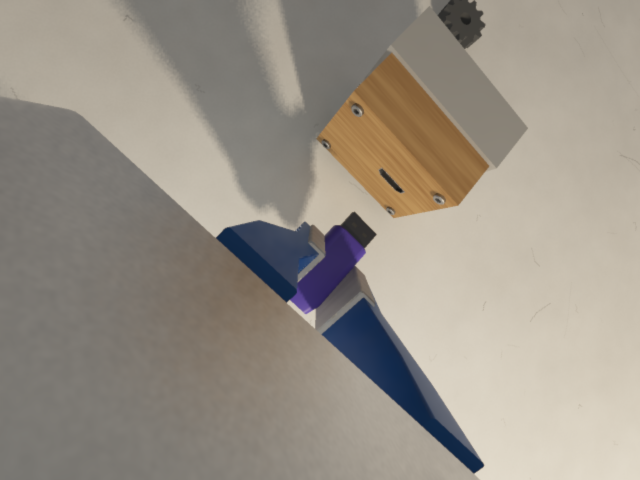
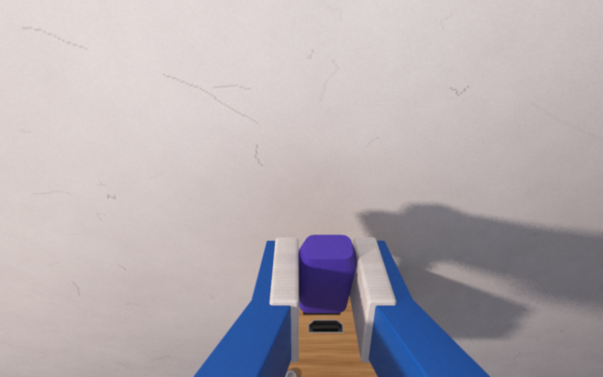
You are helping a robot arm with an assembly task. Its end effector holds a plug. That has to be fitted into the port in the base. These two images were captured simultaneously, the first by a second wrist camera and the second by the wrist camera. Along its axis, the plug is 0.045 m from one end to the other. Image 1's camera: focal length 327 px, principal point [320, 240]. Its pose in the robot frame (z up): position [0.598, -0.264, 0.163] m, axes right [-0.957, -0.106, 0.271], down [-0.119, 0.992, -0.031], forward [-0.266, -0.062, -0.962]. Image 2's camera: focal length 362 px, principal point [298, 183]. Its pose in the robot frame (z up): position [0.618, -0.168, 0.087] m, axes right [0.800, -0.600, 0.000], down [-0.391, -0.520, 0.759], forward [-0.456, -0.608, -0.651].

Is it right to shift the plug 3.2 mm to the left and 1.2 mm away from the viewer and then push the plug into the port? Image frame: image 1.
Yes. It's already straight, so go ahead.

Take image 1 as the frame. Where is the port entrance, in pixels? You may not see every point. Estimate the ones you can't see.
[390, 181]

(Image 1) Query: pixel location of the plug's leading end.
[363, 223]

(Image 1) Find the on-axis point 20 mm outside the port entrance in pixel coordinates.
[362, 213]

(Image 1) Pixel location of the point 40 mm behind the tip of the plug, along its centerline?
[300, 293]

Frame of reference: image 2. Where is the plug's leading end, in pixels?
[321, 309]

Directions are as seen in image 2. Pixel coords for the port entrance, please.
[325, 326]

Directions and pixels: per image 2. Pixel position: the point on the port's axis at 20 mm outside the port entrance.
[327, 308]

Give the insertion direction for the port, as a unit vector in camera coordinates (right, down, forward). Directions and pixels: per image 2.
[0.01, 0.65, 0.76]

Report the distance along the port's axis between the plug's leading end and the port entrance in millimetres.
23.6 mm

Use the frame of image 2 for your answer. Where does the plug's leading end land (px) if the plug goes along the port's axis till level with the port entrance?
[319, 330]

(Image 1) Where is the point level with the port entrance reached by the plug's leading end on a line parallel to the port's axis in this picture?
[396, 184]

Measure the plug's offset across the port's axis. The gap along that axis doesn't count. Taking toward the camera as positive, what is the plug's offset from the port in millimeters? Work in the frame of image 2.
2.3 mm
